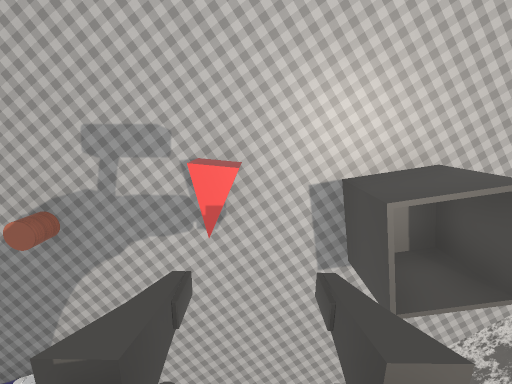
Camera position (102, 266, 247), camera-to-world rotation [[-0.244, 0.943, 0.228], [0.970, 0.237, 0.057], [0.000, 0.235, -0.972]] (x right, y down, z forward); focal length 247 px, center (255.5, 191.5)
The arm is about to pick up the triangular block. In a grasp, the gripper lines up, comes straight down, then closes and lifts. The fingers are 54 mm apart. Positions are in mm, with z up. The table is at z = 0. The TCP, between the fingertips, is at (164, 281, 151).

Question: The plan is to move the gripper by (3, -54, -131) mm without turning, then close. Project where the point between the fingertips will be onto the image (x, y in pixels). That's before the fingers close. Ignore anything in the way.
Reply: (198, 191)

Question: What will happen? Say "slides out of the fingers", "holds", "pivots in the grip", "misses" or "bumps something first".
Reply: bumps something first

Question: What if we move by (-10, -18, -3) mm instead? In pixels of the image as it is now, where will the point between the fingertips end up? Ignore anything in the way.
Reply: (219, 249)

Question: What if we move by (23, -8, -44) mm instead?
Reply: (233, 270)

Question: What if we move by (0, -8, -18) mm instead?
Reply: (239, 259)

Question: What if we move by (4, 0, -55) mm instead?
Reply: (253, 238)

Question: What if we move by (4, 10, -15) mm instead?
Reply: (272, 275)

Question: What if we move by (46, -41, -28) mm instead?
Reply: (166, 307)

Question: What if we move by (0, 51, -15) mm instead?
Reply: (350, 286)
